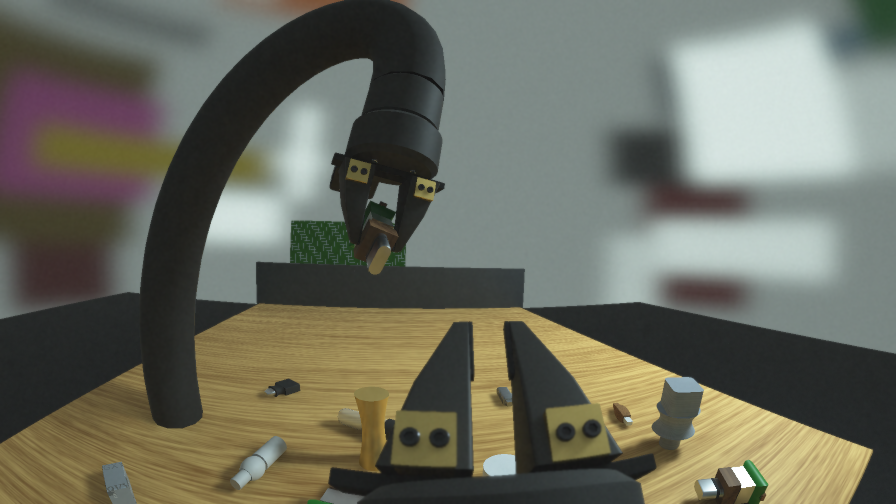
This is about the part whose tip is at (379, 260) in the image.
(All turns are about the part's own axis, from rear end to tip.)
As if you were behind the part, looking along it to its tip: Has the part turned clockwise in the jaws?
no
